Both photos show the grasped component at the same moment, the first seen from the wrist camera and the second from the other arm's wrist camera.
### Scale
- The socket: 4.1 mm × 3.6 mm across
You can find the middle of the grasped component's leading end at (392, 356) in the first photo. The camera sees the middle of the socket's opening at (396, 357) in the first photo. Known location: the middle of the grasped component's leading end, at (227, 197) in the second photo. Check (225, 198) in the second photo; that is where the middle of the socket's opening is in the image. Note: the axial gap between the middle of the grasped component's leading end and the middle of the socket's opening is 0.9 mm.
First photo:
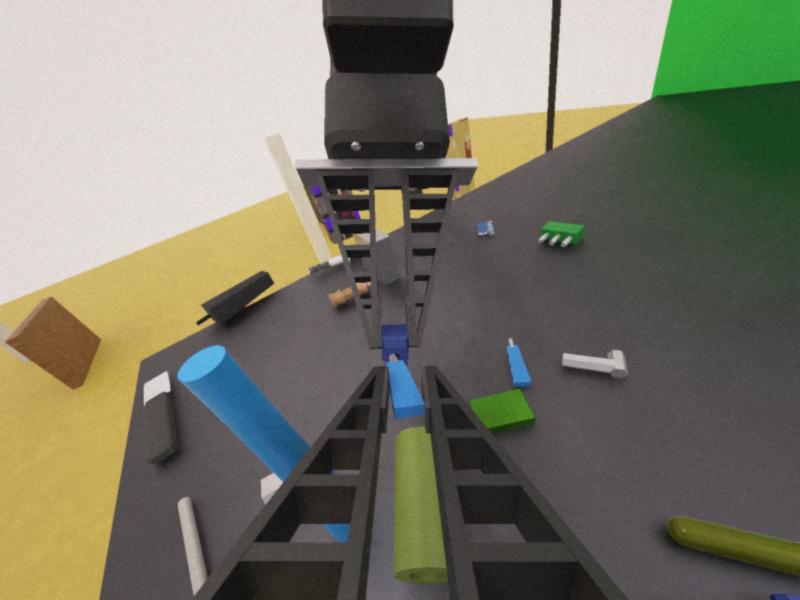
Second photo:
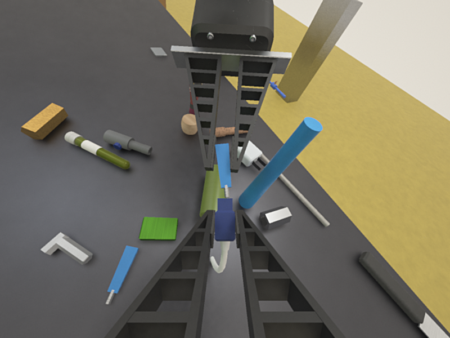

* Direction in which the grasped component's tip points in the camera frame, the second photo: [0.10, 0.96, -0.25]
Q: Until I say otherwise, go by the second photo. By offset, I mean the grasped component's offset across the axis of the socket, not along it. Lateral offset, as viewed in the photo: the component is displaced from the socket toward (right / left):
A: Right
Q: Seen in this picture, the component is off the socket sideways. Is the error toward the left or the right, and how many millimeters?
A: Toward the right, 2 mm
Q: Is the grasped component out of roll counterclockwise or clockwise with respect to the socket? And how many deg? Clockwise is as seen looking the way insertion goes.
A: Unclear from this view: somewhere between 13 degrees clockwise and 22 degrees counterclockwise. A closer look or another angle would help.
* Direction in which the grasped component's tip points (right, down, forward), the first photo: [-0.16, -0.27, 0.95]
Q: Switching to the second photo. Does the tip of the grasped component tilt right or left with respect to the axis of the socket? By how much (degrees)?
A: 6 degrees right
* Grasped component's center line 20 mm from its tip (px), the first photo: (399, 379)
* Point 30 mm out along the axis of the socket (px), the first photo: (400, 393)
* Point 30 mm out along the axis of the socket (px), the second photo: (225, 159)
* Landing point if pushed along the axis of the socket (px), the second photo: (227, 198)
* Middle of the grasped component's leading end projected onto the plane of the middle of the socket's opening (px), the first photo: (392, 356)
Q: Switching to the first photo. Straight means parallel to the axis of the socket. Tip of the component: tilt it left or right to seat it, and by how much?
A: Right by 6°
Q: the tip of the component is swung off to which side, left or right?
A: left
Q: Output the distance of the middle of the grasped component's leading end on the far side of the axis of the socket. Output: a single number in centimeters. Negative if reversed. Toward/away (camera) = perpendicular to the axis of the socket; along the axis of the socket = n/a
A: -0.1
